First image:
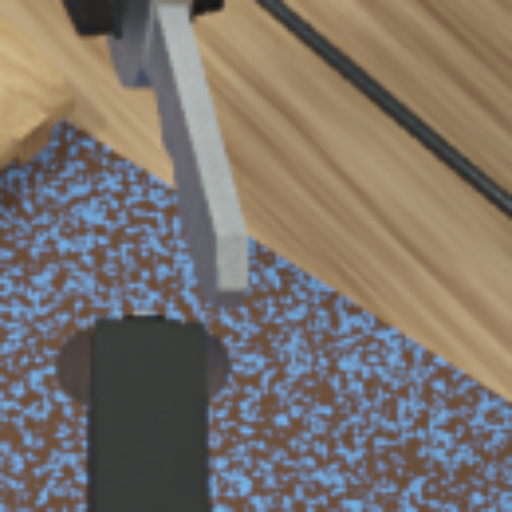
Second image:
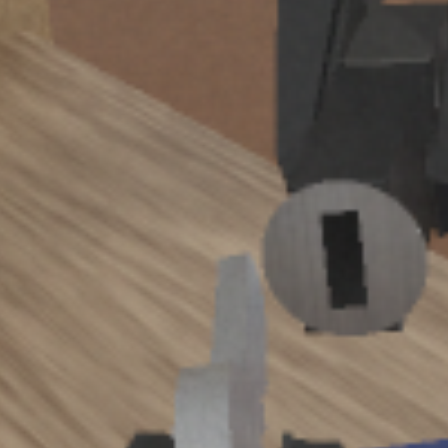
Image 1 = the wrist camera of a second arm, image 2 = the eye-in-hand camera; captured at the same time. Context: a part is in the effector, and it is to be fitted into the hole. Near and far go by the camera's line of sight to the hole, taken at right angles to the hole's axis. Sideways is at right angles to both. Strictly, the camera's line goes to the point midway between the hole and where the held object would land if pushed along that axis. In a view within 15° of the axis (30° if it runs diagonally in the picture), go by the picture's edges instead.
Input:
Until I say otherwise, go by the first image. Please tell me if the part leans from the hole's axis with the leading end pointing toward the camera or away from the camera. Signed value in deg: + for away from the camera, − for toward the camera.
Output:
0.5

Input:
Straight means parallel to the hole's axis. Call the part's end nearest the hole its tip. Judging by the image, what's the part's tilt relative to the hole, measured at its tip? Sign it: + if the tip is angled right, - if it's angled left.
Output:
10.2°

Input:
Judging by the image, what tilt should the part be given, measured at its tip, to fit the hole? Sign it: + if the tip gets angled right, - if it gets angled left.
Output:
-10.2°
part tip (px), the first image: [230, 298]
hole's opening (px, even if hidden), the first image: [143, 369]
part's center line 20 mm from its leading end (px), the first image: [179, 103]
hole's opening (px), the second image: [344, 260]
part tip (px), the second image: [244, 284]
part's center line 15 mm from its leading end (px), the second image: [240, 371]
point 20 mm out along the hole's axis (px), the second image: [301, 373]
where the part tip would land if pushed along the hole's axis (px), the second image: [259, 251]
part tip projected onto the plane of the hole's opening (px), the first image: [233, 365]

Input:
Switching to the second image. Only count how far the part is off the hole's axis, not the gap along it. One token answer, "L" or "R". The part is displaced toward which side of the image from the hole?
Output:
L
